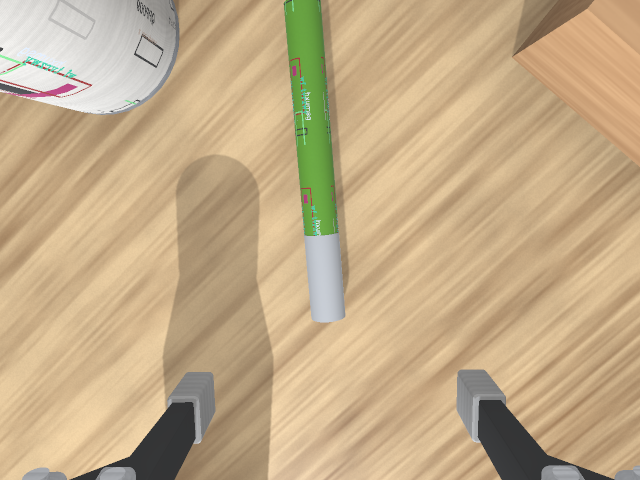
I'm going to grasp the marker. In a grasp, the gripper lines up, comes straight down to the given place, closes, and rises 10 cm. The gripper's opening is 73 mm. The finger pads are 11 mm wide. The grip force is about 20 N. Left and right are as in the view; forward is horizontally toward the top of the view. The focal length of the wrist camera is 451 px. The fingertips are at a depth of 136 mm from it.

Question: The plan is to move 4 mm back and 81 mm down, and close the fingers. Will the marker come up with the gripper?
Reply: Yes
